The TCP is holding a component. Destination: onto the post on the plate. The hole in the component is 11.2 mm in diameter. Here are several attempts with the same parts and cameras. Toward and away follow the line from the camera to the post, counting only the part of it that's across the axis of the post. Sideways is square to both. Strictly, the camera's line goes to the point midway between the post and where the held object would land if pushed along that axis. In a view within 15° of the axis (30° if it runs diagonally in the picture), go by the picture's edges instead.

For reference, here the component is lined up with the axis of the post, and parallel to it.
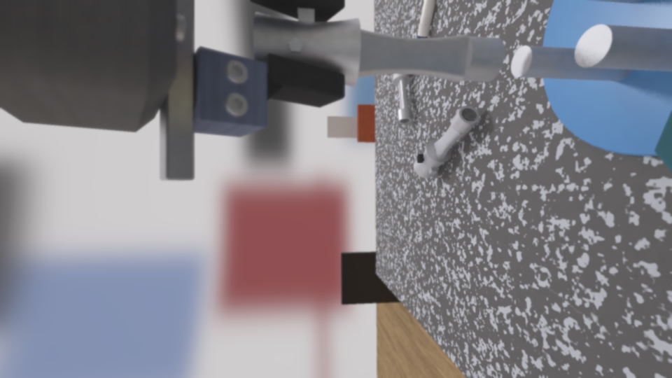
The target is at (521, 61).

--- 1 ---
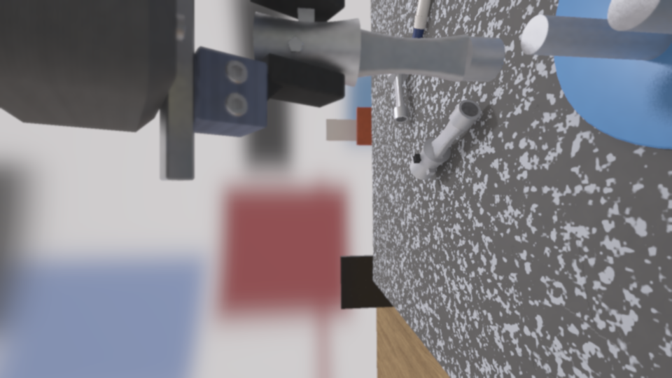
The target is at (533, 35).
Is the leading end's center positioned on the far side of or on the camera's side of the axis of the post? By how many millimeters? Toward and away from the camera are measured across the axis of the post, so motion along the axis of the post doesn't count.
far side, 17.1 mm
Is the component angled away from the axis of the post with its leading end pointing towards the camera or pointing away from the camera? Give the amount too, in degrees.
0°
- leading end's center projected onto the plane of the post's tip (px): (494, 60)
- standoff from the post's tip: 1.0 mm

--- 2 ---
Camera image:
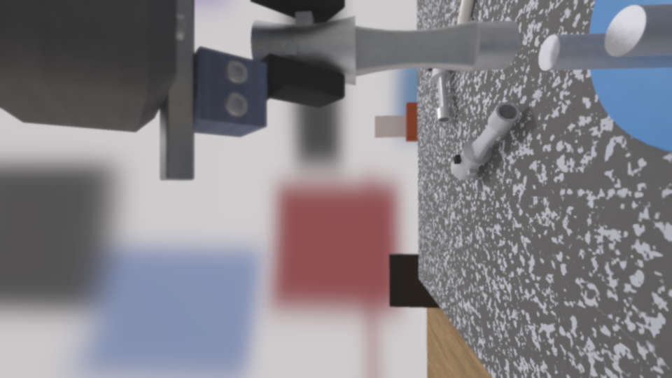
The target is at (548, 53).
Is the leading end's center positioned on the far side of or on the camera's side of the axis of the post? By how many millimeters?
far side, 1.3 mm
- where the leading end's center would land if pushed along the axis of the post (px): (548, 44)
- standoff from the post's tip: 13.0 mm

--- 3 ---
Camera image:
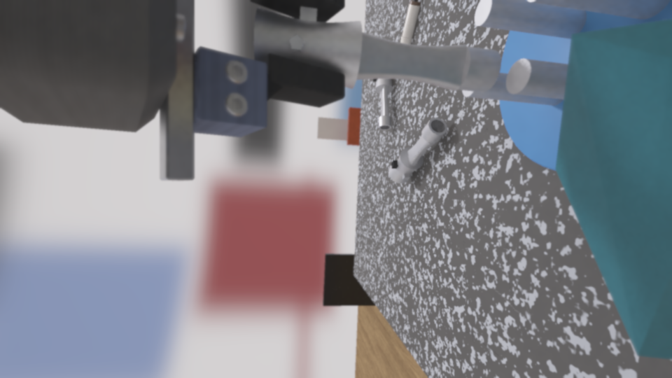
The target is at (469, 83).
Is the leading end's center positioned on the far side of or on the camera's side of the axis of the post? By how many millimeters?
camera's side, 11.4 mm
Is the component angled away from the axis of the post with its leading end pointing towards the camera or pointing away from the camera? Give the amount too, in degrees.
0°
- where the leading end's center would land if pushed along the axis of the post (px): (488, 71)
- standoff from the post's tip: 0.2 mm

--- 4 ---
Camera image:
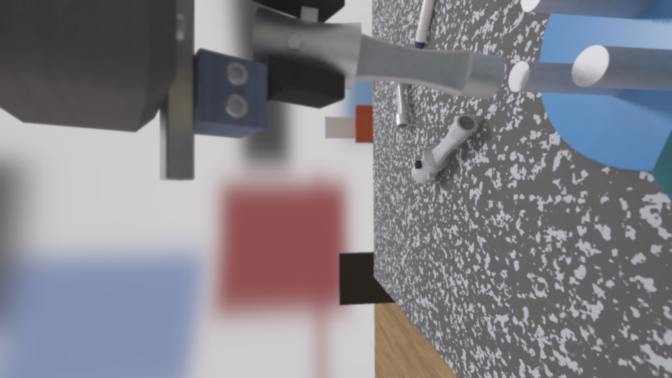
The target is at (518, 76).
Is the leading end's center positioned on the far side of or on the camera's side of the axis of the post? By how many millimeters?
camera's side, 1.2 mm
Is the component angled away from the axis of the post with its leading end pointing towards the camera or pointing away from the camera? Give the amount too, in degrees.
towards, 3°
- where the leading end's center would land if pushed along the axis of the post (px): (520, 79)
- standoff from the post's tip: 11.1 mm

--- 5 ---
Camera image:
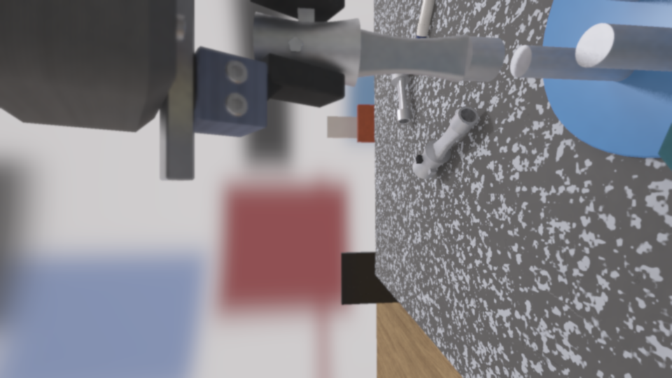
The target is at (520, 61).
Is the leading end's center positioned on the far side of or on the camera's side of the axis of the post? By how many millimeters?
far side, 2.3 mm
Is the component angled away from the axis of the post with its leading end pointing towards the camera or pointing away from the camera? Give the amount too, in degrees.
0°
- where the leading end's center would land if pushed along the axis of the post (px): (516, 61)
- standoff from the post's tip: 9.6 mm

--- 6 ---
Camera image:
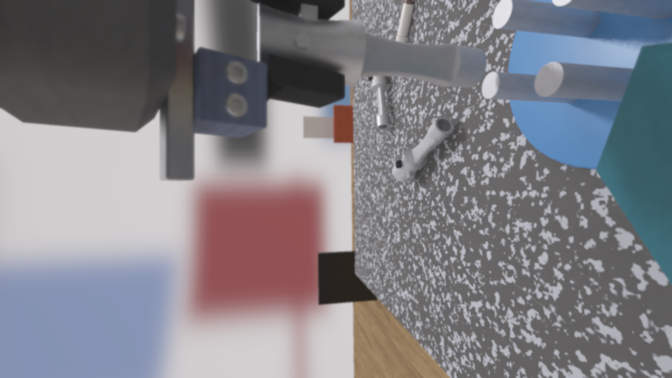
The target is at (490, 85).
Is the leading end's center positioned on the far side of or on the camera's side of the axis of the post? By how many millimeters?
camera's side, 1.2 mm
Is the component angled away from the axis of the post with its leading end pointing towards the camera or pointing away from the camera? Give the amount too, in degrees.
away, 6°
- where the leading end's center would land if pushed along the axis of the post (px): (495, 70)
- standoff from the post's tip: 10.4 mm

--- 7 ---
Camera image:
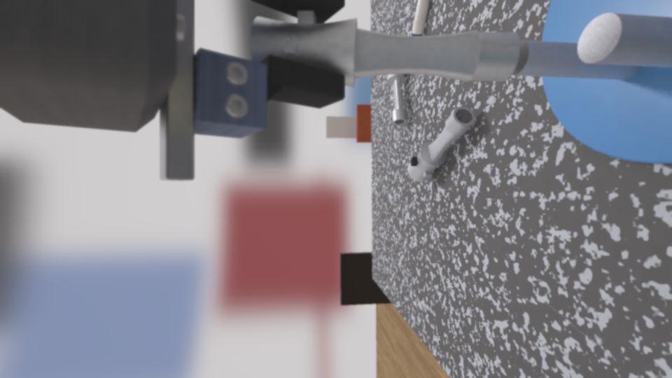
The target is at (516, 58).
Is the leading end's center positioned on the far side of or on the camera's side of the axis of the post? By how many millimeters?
0.0 mm
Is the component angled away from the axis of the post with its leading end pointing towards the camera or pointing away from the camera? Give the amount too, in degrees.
towards, 11°
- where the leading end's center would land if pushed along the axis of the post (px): (517, 58)
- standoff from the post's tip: 2.9 mm
